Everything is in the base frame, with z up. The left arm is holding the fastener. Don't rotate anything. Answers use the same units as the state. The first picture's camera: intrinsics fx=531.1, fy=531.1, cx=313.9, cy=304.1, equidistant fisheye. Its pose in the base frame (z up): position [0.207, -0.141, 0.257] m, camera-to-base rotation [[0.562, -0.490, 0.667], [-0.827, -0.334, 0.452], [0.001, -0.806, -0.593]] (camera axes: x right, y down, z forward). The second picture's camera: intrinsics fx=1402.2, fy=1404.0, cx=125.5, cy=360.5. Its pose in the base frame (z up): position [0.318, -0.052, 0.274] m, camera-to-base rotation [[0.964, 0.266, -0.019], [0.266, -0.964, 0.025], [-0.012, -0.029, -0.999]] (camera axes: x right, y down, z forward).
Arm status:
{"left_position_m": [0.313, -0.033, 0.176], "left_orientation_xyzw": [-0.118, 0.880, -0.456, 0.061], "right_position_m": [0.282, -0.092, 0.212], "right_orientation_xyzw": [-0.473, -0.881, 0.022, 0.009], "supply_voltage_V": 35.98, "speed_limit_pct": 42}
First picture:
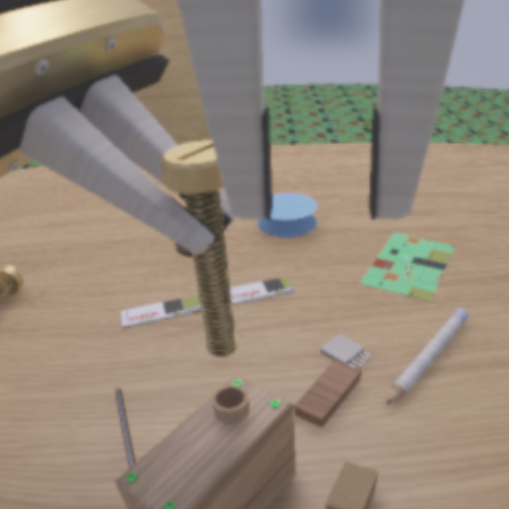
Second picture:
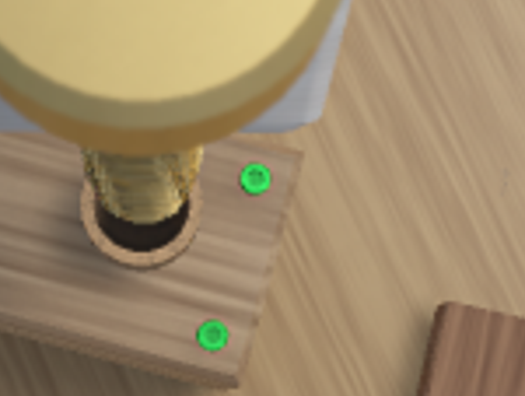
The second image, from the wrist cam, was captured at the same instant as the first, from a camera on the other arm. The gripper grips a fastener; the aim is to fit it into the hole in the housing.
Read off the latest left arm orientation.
[-0.118, 0.880, -0.456, 0.061]
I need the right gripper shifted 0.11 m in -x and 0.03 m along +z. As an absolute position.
[0.172, -0.092, 0.242]
